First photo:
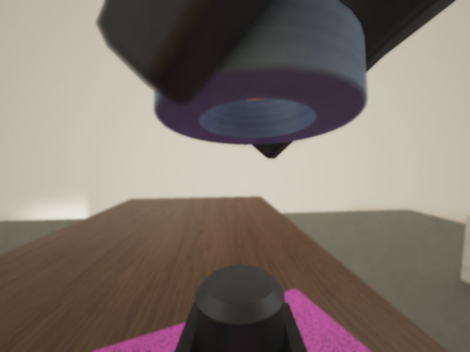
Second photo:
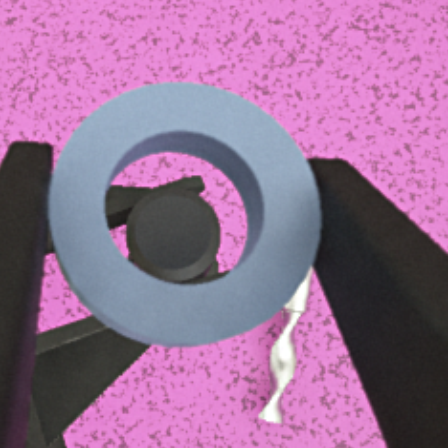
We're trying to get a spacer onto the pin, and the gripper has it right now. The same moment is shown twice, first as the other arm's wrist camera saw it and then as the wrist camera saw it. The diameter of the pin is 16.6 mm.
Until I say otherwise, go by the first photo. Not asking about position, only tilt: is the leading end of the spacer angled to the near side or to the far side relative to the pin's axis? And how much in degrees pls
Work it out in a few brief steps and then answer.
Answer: Leading end at x=256, y=123
10 mm back along its center line: x=255, y=66
If it were straight, that would be at x=256, y=62
The difference has a component of 4.1 px to the far side
At about 2.65 px/mm, that's 4.1 / 2.65 = 1.5 mm
Its rear end leans asin(1.5 / 10) = 9° that way, so its leading end points to the near side
Answer: near side, 9°

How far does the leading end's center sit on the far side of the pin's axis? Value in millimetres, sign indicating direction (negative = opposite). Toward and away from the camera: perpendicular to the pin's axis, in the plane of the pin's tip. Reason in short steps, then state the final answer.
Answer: Leading end at x=256, y=123, pin at x=239, y=281
Gap along the axis ≈ 28.9 mm
Pushed straight on, it lands at x=257, y=284
Its miss has a component of 3.5 px to the near side
Scale that way ≈ 3.1 px/mm
Offset = 3.5 / 3.1 = 1.1 mm
Answer: -1.1

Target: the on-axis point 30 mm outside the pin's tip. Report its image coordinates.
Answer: x=237, y=118

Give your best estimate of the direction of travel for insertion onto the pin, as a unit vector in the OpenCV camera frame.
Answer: [0.01, 1.00, 0.09]

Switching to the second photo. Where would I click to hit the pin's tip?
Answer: x=172, y=232

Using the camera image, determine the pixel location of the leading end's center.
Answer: x=173, y=221

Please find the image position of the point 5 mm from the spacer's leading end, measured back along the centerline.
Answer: x=179, y=212

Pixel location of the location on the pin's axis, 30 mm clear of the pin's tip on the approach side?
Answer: x=173, y=194

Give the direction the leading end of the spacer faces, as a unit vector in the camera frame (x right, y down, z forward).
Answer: [0.00, 0.29, 0.96]

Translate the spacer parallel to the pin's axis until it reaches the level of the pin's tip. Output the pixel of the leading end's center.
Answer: x=172, y=251
